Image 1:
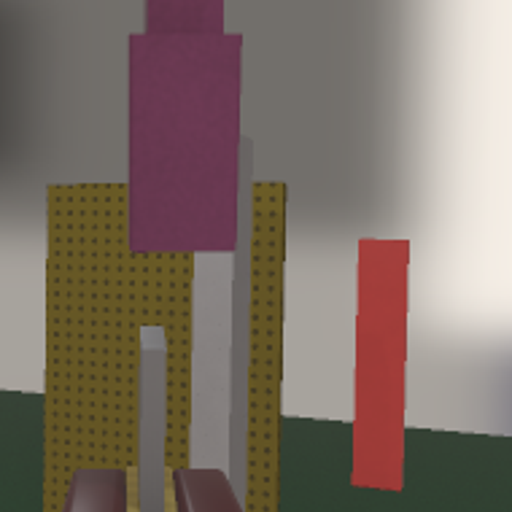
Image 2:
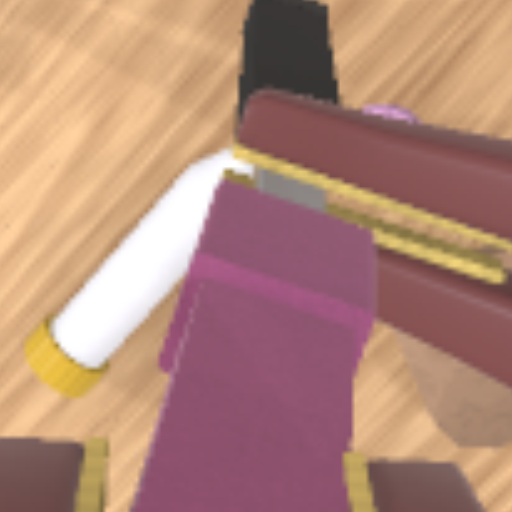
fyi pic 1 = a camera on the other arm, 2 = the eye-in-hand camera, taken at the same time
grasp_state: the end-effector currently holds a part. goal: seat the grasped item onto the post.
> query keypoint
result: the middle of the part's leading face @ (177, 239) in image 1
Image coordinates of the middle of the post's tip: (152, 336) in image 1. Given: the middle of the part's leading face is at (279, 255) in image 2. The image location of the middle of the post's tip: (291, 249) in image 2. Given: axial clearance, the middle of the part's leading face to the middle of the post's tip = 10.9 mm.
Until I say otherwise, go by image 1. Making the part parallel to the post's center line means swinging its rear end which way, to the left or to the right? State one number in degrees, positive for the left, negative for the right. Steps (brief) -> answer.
Leading end at (177, 239)
20 mm back along its center line: (180, 59)
If it were straight, that would be at (181, 59)
The difference has a component of 0.9 px to the left
At about 9.22 px/mm, that's 0.9 / 9.22 = 0.1 mm
Its rear end leans asin(0.1 / 20) = 0° that way
=> 0
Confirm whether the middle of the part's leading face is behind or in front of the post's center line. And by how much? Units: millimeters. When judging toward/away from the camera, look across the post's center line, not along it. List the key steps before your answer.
Image 1: leading end at (177, 239), post at (152, 336)
Image 2: leading end at (279, 255), post at (291, 249)
Let g be the gap along the axis, d the offset away from image 1's camera, and s the offset to the right in image 1
s ≈ 2.7 mm
In image 1 it looks 11.1 mm out along the axis: 0.94 g + 0.35 d = 11.1
In image 2 it looks -1.2 mm across the axis (right is positive): -0.92 d + 0.4 s = -1.2
Solving: g = 10.9 mm, d = 2.5 mm
=> 2.5 mm behind
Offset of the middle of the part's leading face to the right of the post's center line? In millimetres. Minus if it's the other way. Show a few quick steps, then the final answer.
Leading end at (177, 239), post at (152, 336)
Gap along the axis ≈ 10.9 mm
Pushed straight on, it lands at (176, 329)
Its miss has a component of 23.6 px to the right
Scale that way ≈ 8.61 px/mm
Offset = 23.6 / 8.61 = 2.7 mm
=> +2.7
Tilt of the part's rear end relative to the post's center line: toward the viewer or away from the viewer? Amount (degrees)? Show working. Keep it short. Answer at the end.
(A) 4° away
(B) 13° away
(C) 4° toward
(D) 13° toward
If it were straight, the part would be seen about 76° from end-on
It's seen about 80° from end-on
Its rear end leans 80 - 76 = 4° away from the viewer, so its leading end points toward the viewer
=> A
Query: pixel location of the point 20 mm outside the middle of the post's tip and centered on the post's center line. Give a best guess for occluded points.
(154, 163)
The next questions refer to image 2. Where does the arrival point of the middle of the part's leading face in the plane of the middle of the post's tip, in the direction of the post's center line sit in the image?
(279, 218)
